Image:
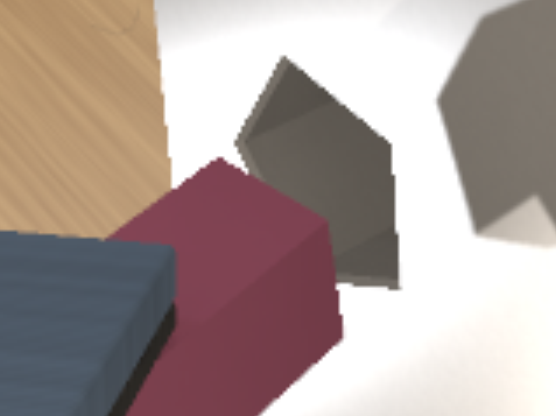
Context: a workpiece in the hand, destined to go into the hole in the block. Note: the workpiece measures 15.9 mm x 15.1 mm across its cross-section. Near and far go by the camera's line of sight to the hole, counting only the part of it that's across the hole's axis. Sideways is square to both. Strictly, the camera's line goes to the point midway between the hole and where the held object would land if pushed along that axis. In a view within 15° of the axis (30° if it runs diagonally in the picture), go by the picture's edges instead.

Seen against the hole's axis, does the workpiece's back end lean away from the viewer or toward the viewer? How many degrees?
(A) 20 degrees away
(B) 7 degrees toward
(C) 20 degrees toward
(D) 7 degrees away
B
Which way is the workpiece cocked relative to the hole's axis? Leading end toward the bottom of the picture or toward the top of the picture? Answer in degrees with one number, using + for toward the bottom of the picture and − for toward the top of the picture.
-9
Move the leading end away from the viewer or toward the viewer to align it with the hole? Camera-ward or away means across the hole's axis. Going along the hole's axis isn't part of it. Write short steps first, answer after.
Leading end at [262, 257], hole at [320, 182]
Gap along the axis ≈ 9.7 mm
Pushed straight in, it lands at [359, 206]
Its miss has a component of 24.7 px toward the viewer
Scale that way ≈ 7.49 px/mm
Offset = 24.7 / 7.49 = 3.3 mm
=> Away
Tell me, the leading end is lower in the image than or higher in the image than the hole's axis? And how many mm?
Lower, 3.0 mm
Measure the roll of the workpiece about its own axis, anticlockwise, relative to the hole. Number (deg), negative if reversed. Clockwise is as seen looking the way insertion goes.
1
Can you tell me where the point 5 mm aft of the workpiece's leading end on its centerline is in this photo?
[218, 293]
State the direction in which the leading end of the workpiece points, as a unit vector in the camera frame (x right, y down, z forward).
[0.55, -0.38, 0.74]
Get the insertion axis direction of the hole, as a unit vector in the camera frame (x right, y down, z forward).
[0.70, -0.28, 0.66]
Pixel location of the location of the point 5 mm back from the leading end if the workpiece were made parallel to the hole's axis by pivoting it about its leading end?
[208, 285]
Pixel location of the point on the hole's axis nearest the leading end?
[222, 231]
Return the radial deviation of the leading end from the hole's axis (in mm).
4.5 mm
